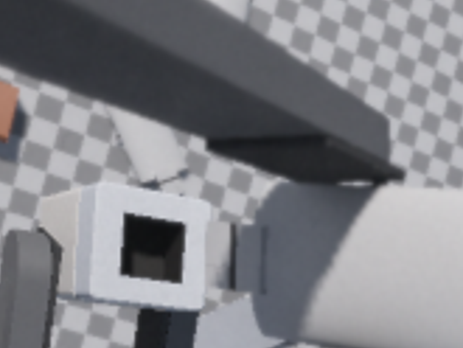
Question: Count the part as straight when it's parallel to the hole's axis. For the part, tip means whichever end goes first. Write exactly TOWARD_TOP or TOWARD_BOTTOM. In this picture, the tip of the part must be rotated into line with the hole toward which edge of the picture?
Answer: TOWARD_BOTTOM
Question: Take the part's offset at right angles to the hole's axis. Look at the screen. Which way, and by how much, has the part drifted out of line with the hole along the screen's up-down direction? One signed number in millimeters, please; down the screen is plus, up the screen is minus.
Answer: +2 mm
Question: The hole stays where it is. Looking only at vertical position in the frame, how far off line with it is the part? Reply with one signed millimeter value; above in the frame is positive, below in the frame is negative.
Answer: -2 mm
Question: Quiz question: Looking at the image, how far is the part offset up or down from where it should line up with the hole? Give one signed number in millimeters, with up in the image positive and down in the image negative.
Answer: -2 mm
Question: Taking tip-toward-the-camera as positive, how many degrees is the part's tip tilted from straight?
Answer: 14.5 degrees
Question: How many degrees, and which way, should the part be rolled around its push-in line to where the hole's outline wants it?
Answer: 5.2° clockwise.
